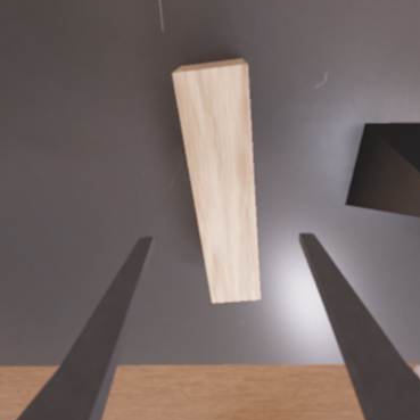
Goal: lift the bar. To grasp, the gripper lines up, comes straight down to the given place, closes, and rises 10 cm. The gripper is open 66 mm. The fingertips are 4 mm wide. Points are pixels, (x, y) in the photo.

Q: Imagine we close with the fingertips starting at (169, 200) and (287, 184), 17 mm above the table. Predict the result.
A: It's held firmly, and lifts cleanly.
